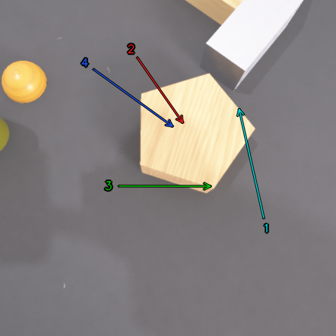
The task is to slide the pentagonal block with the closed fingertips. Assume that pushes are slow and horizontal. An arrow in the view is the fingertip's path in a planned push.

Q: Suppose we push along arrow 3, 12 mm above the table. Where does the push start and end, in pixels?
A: From [118, 186] to [210, 186]

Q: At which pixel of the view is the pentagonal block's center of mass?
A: [189, 134]

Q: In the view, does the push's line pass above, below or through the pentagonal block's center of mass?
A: Below it

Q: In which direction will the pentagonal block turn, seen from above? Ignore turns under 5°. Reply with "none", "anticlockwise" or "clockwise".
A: anticlockwise
